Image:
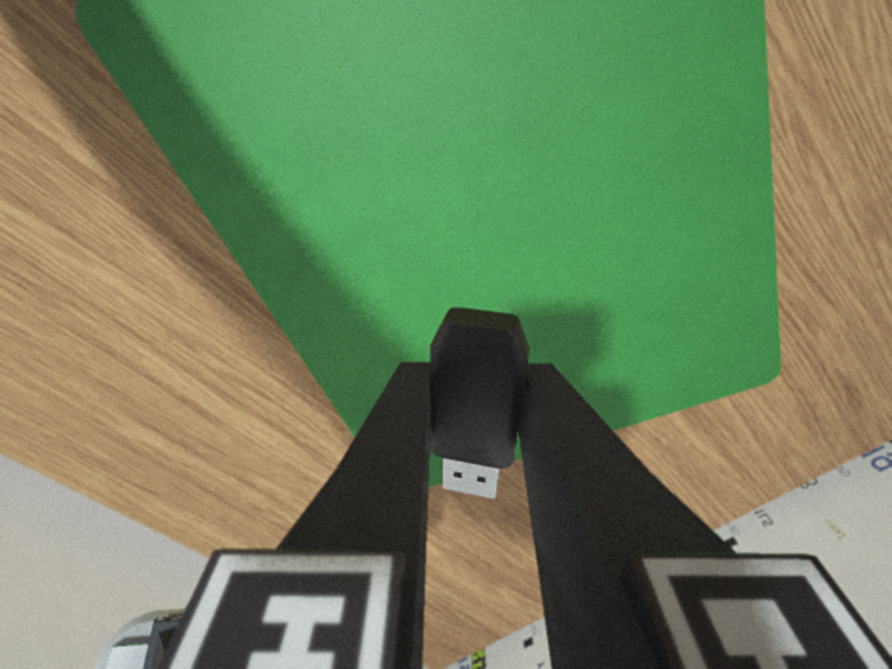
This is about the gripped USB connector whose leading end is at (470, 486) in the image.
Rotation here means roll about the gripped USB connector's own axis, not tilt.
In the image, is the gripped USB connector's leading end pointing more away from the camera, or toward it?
Away
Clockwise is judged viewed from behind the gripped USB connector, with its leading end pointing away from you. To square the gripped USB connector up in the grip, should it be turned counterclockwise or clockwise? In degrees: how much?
13.2° counterclockwise
